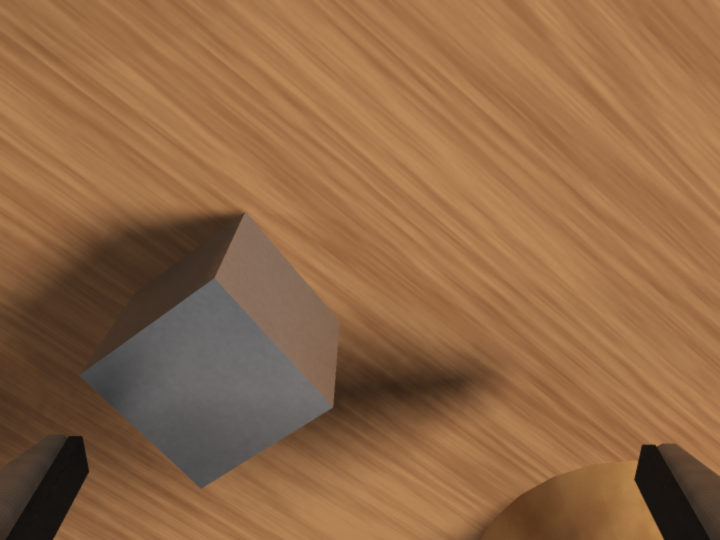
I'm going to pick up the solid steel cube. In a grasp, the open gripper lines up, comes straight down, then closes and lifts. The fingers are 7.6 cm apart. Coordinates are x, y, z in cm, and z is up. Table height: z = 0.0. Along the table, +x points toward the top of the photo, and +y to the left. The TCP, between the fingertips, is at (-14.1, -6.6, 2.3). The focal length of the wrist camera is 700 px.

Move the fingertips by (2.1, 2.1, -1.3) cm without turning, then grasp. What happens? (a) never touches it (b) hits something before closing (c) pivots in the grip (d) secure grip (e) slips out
e
